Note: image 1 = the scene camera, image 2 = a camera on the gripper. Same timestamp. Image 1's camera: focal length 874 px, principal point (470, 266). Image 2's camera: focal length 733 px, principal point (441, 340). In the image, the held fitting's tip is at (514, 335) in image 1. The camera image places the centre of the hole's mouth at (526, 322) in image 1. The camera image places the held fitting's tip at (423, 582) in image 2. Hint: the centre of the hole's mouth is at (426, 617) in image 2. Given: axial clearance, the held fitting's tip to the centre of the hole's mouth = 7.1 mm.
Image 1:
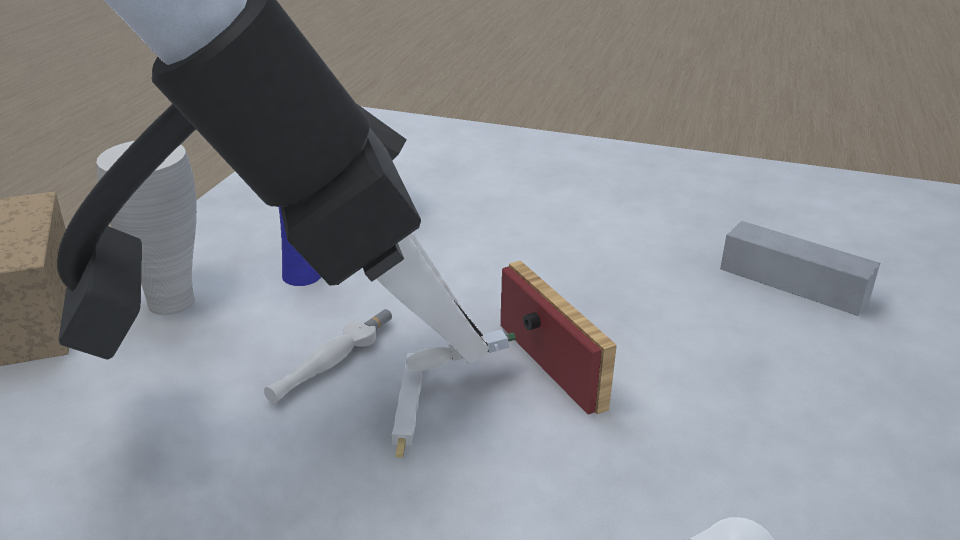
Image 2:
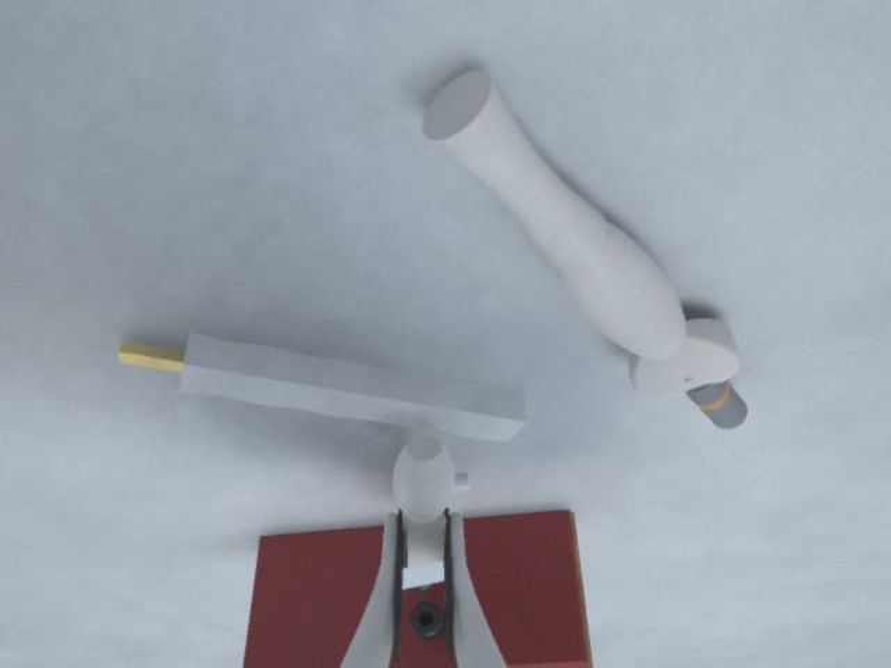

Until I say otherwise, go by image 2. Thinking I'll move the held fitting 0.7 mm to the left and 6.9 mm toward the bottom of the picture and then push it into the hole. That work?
Not yet. Tilt the held fitting's tail end 12 degrees to the left and 7 degrees toward the bottom of the picture, pivoting on its tip. Roll it 12 degrees clockwise, as seen from its tail end. Then make that move, and slide it straight in.
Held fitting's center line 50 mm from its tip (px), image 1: (426, 359)
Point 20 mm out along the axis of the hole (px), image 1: (494, 332)
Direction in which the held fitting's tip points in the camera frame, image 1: [0.96, -0.24, 0.17]
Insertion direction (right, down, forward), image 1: [0.88, -0.24, 0.41]
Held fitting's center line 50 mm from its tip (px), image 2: (423, 477)
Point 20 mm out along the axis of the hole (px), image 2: (408, 596)
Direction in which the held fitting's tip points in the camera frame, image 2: [-0.02, 0.67, 0.74]
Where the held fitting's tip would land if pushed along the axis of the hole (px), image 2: (429, 590)
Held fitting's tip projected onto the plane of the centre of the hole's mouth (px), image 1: (525, 332)
